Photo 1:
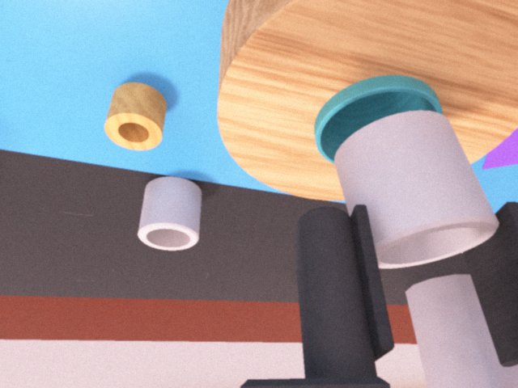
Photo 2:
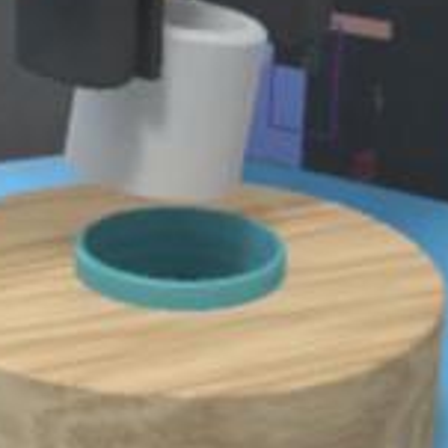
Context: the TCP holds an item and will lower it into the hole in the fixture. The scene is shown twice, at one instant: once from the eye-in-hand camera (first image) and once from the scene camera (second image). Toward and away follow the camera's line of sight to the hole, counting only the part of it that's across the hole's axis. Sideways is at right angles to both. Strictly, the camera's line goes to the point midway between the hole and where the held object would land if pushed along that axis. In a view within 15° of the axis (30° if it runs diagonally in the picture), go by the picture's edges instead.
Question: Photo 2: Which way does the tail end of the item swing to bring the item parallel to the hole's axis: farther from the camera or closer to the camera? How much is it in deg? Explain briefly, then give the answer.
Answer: Leading end at [151, 169]
20 mm back along its center line: [174, 43]
If it were straight, that would be at [154, 42]
The difference has a component of 1.2 px farther from the camera
At about 1.71 px/mm, that's 1.2 / 1.71 = 0.7 mm
Its tail end leans asin(0.7 / 20) = 2° that way, so its leading end points closer to the camera
Answer: closer, 2°
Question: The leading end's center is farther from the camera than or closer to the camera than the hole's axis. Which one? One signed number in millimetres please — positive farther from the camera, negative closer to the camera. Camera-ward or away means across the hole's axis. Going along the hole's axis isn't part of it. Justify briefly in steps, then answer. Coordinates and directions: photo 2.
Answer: Photo 2: leading end at [151, 169], hole at [180, 242]
Photo 1: leading end at [390, 148], hole at [377, 134]
Let g be the gap along the axis, d the offset away from photo 2's camera, and s the offset to the right in photo 2
s ≈ -4.8 mm
In photo 2 it looks 10.8 mm out along the axis: 0.93 g + 0.37 d = 10.8
In photo 1 it looks 2.1 mm across the axis (right is positive): 0.92 d + 0.38 s = 2.1
Solving: g = 9.9 mm, d = 4.3 mm
Answer: 4.3
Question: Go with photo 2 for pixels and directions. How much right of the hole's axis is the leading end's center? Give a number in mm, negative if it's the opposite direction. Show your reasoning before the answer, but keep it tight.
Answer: Leading end at [151, 169], hole at [180, 242]
Gap along the axis ≈ 10.0 mm
Pushed straight in, it lands at [149, 230]
Its miss has a component of 31.6 px left
Scale that way ≈ 6.54 px/mm
Offset = 31.6 / 6.54 = 4.8 mm
Answer: -4.8
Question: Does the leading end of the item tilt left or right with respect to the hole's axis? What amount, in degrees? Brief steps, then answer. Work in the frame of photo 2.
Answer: Leading end at [151, 169]
20 mm back along its center line: [174, 43]
If it were straight, that would be at [154, 42]
The difference has a component of 19.6 px right
At about 6.71 px/mm, that's 19.6 / 6.71 = 2.9 mm
Its tail end leans asin(2.9 / 20) = 8° that way, so its leading end points left
Answer: left, 8°
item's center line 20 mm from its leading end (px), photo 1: [420, 227]
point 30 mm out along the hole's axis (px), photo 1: [403, 238]
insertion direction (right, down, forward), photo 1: [-0.02, -0.84, 0.54]
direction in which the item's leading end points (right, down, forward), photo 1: [-0.14, -0.87, 0.47]
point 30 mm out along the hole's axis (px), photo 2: [187, 51]
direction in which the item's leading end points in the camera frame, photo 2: [-0.18, 0.95, 0.25]
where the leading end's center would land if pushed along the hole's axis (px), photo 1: [382, 117]
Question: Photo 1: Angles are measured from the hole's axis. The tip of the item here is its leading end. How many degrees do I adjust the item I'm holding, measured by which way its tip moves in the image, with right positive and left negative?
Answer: 5°
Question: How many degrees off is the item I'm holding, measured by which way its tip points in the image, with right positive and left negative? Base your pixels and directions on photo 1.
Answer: -5°
